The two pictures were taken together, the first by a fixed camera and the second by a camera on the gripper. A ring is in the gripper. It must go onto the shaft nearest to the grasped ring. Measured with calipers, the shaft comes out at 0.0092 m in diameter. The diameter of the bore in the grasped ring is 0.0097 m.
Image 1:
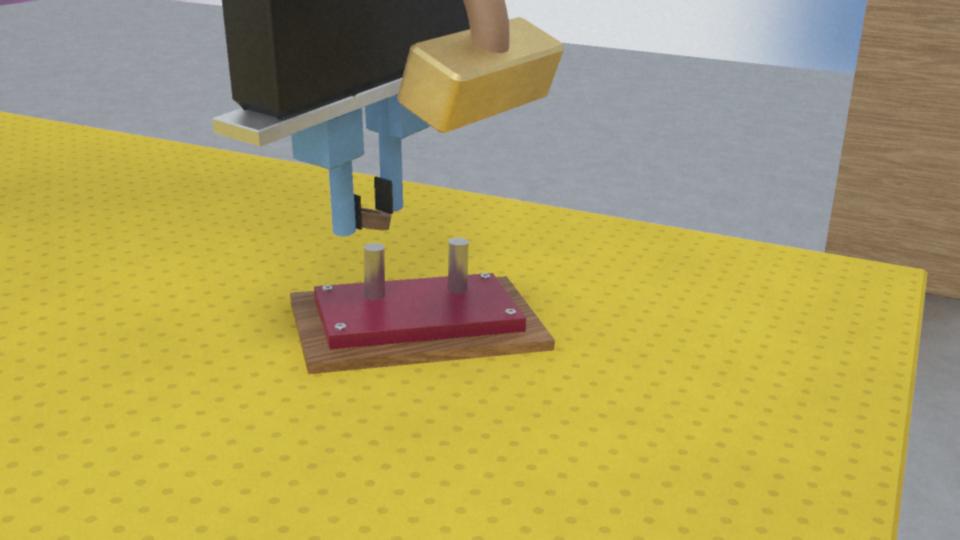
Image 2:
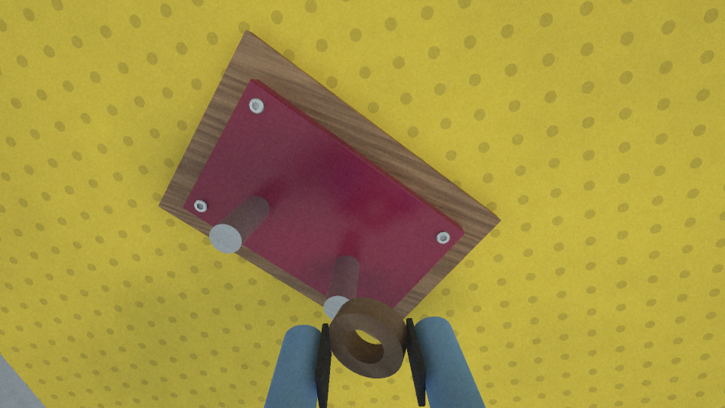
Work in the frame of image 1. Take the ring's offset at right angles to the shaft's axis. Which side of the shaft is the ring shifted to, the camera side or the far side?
The camera side, 11.7 mm.

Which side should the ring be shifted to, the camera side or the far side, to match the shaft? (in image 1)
The far side, 11.7 mm.

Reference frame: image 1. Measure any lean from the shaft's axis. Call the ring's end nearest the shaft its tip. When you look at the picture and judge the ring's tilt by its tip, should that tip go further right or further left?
The tip should go further right.

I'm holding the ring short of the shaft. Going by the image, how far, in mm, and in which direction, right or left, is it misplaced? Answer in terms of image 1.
2.9 mm, left

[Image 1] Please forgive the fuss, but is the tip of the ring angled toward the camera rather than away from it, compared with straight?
Yes
